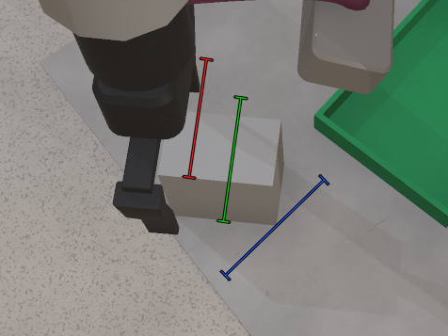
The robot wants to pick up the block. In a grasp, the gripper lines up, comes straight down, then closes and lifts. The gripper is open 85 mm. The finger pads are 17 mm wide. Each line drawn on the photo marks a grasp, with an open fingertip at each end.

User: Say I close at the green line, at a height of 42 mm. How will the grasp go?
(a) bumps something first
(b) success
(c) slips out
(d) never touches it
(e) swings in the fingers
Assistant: b
